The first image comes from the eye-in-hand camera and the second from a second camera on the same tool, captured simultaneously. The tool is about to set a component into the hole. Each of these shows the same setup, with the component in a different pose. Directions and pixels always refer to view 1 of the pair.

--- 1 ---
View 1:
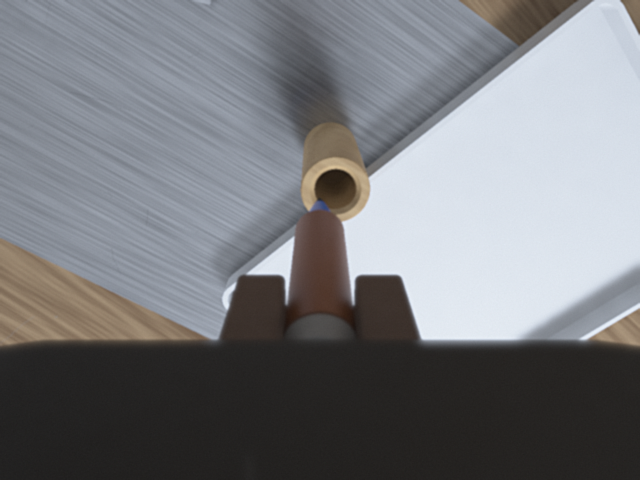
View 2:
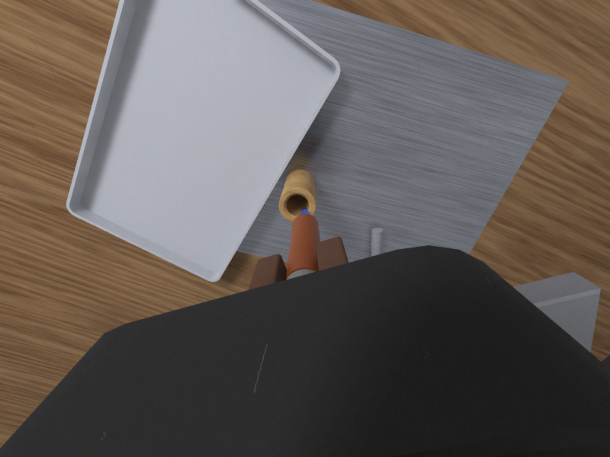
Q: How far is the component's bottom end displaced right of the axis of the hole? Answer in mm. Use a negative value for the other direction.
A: -5.6
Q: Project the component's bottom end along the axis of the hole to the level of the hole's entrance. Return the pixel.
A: [319, 190]

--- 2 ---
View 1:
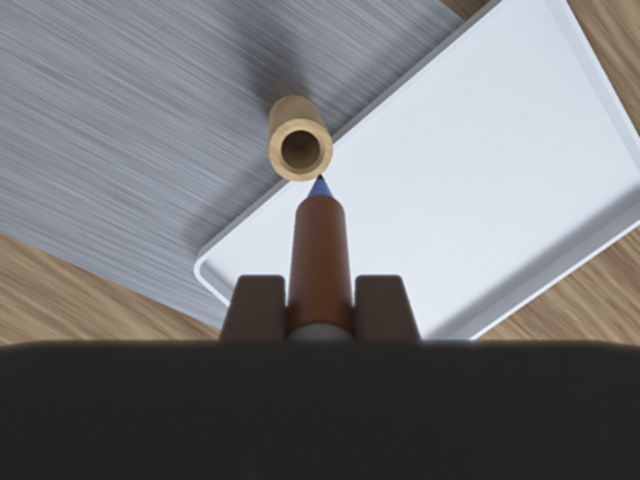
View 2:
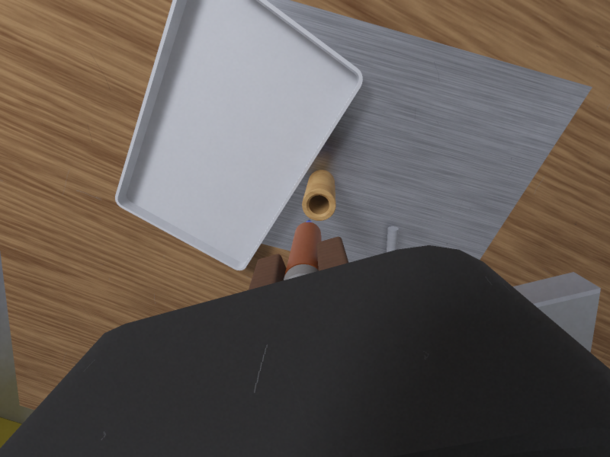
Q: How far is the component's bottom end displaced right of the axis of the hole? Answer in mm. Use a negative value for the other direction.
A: 4.7
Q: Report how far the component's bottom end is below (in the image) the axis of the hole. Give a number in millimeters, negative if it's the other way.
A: 1.7
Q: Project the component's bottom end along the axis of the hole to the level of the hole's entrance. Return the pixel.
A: [313, 154]

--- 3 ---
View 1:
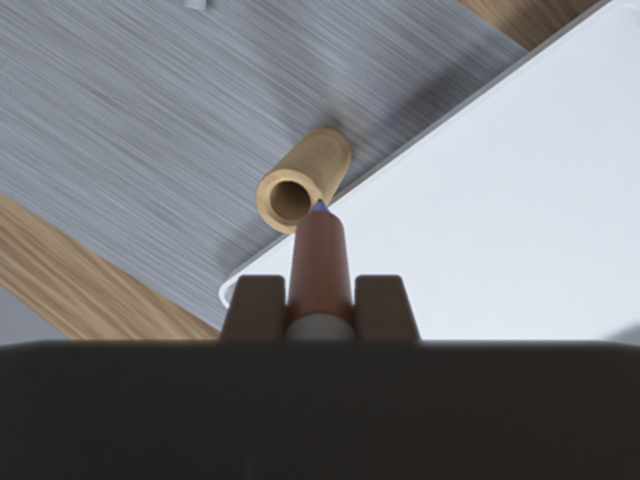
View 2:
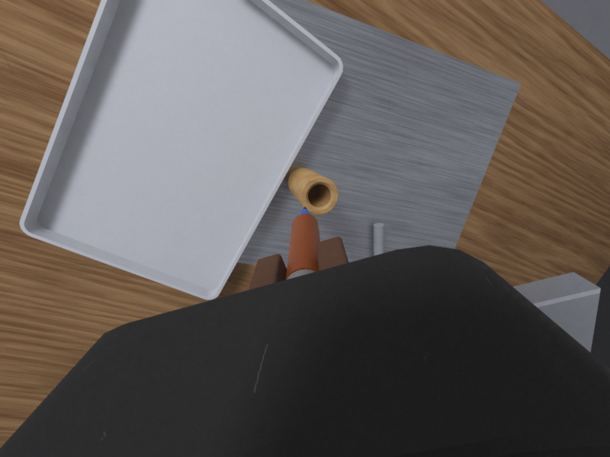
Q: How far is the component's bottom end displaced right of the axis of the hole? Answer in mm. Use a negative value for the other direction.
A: 11.7
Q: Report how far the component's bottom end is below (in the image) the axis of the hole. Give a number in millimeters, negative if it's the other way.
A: -2.8
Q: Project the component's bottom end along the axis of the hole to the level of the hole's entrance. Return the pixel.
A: [321, 197]

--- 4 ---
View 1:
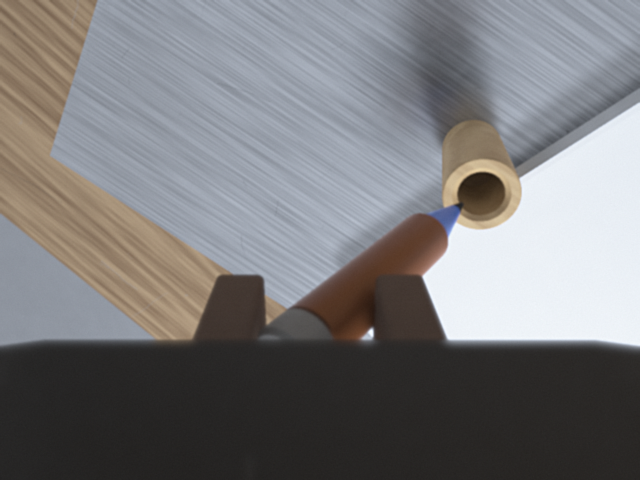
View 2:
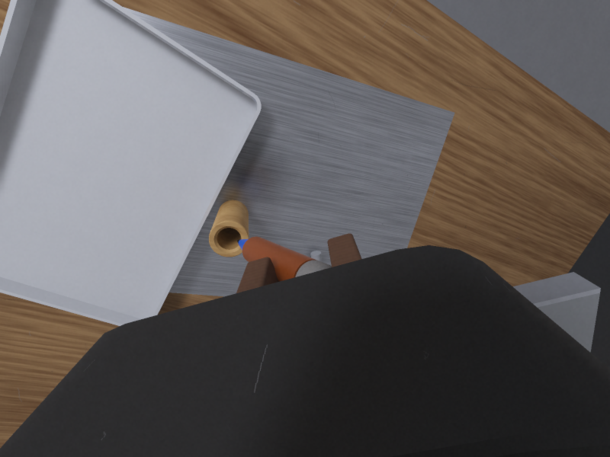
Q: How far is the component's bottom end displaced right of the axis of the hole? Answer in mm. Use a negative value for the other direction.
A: -6.2
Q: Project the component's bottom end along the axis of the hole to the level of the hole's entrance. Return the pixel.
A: [460, 194]

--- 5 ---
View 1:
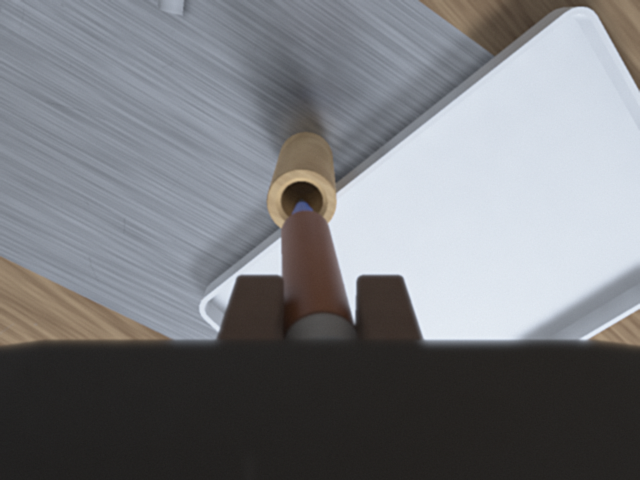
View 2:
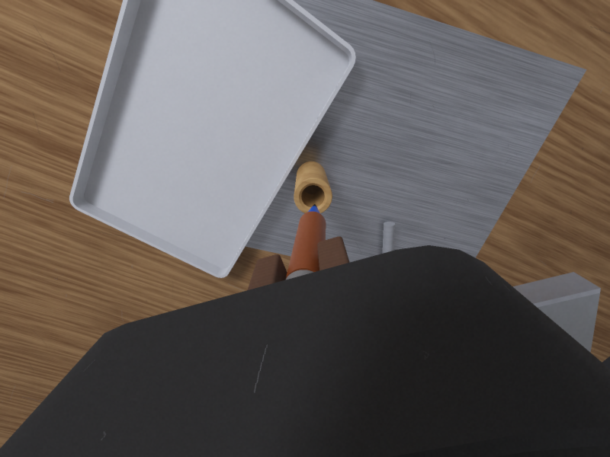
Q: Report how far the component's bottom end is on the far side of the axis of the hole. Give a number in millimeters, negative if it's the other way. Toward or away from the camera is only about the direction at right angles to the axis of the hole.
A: -3.1
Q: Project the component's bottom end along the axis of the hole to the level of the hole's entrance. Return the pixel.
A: [301, 194]
